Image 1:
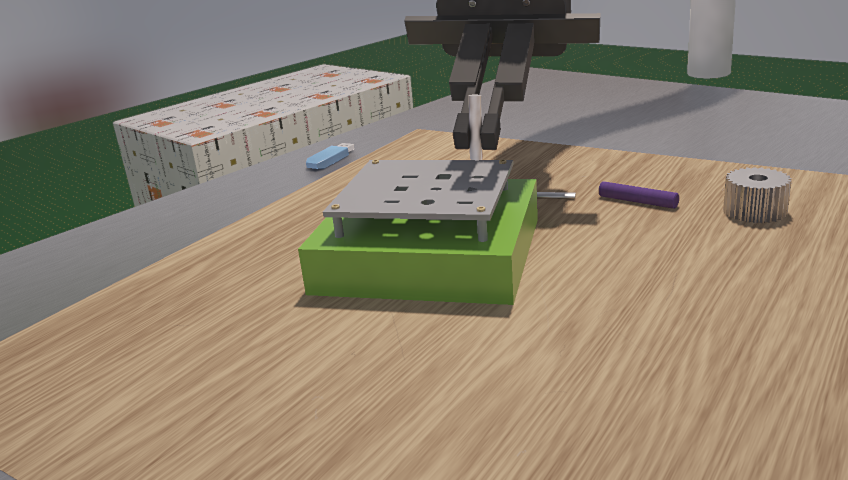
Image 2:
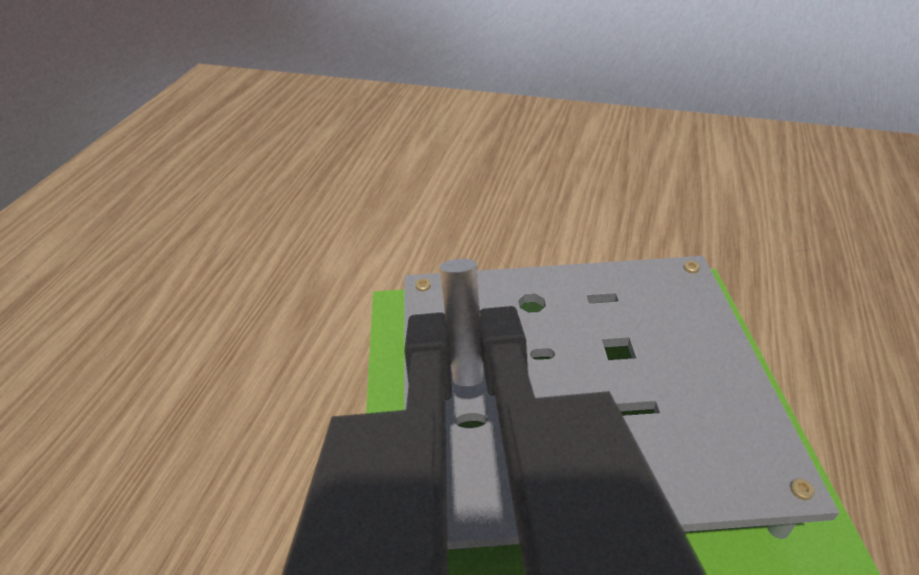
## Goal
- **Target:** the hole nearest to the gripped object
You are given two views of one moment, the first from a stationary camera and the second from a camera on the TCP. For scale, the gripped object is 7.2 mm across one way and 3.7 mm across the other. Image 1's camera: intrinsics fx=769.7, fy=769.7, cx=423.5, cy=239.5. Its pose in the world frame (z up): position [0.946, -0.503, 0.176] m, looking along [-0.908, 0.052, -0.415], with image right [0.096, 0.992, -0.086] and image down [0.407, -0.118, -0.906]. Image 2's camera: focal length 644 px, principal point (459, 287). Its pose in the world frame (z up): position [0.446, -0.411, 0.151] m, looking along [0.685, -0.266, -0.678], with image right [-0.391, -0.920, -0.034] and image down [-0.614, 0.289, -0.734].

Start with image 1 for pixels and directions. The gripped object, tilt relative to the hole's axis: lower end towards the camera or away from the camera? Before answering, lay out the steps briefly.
If it were straight, the gripped object would be seen about 71° from end-on
It's seen about 73° from end-on
Its upper end leans 73 - 71 = 2° away from the camera, so its lower end points towards the camera
Answer: towards

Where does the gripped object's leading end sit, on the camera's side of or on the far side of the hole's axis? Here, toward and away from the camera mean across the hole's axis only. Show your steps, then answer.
Image 1: lower end at (476, 159), hole at (477, 177)
Image 2: lower end at (468, 379), hole at (471, 420)
Let g be the gap along the axis, d the offset away from image 1's camera, and s the offset to the right in image 1
s ≈ -0.4 mm
In image 1 it looks 10.0 mm out along the axis: 0.94 g + 0.34 d = 10.0
In image 2 it looks 9.2 mm out along the axis: 0.58 g - 0.79 d - 0.2 s = 9.2
Solving: g = 11.7 mm, d = -3.0 mm
Answer: camera's side
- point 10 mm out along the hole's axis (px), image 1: (476, 160)
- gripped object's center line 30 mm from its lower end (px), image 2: (460, 288)
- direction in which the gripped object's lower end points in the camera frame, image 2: [0.06, 0.70, 0.71]
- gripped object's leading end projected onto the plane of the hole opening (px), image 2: (469, 410)
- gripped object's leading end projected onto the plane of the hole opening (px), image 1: (477, 178)

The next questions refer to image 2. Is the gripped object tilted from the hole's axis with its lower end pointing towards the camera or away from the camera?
away
